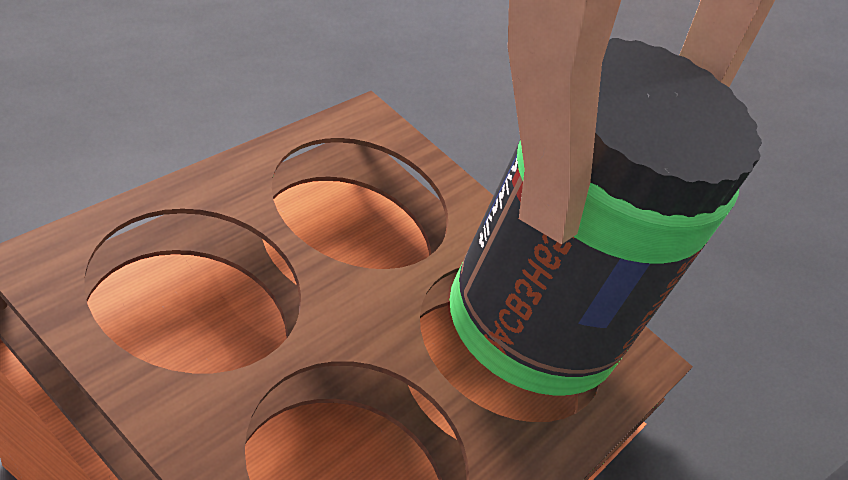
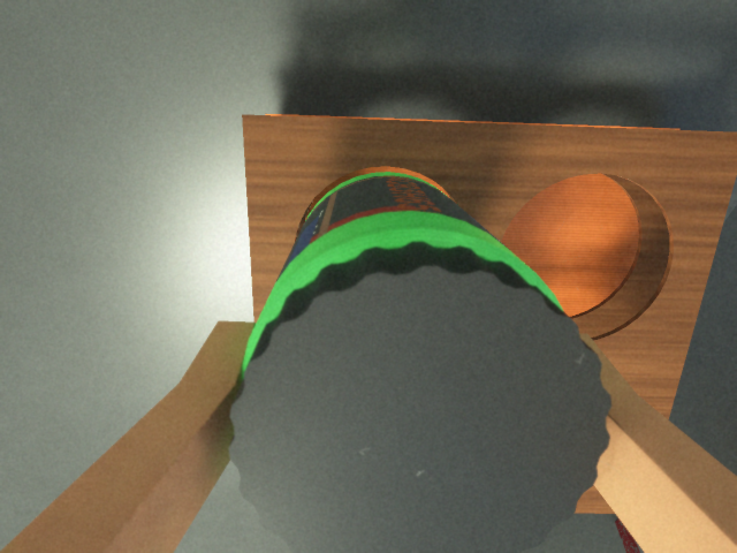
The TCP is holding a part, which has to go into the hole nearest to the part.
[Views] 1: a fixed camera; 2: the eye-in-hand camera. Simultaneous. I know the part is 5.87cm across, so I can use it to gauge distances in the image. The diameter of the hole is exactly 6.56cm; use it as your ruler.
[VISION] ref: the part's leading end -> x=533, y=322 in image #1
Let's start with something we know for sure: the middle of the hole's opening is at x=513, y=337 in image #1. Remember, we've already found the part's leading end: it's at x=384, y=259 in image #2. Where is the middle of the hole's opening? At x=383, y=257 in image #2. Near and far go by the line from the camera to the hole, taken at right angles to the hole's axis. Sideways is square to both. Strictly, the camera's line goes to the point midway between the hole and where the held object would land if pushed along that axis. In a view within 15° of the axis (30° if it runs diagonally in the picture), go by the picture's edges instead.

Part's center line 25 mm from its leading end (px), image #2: x=389, y=284
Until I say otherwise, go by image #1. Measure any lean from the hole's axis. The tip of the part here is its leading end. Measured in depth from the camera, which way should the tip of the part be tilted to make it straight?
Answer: Toward the camera
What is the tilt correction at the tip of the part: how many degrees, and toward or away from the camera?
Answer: 2° toward the camera
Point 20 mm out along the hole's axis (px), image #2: x=385, y=275
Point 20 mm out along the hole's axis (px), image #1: x=535, y=300
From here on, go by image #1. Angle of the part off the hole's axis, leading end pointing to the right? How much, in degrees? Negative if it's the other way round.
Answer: 1
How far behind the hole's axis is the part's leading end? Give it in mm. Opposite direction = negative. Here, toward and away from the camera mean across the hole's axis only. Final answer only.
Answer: -0.8
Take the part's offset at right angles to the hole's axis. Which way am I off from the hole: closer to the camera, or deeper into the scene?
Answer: Closer to the camera.
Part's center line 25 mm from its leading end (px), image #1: x=562, y=273
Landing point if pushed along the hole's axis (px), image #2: x=383, y=249
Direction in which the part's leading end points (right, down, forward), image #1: [-0.27, 0.66, 0.70]
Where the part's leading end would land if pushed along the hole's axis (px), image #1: x=520, y=344
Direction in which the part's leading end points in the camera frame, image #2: [-0.05, -0.32, 0.95]
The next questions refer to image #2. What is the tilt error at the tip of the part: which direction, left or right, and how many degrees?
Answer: Left, 2°
